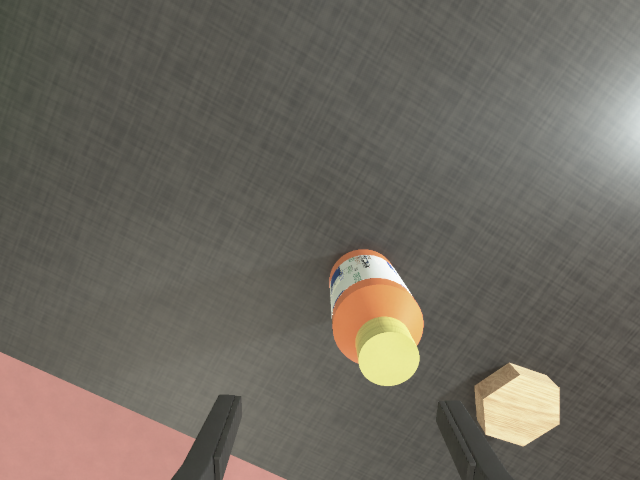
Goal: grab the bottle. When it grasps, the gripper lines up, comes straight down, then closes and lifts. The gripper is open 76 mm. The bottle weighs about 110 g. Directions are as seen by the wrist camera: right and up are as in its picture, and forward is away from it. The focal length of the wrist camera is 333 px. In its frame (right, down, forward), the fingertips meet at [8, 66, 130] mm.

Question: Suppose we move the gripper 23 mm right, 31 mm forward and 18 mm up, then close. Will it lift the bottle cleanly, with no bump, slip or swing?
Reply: Yes

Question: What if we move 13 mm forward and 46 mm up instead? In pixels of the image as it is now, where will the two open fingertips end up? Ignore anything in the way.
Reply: [249, 282] and [425, 287]

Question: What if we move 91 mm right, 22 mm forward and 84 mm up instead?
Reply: [452, 196] and [618, 201]

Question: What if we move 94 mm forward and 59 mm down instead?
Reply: [274, 423] and [387, 425]

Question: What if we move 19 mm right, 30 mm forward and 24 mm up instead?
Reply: [296, 325] and [454, 329]
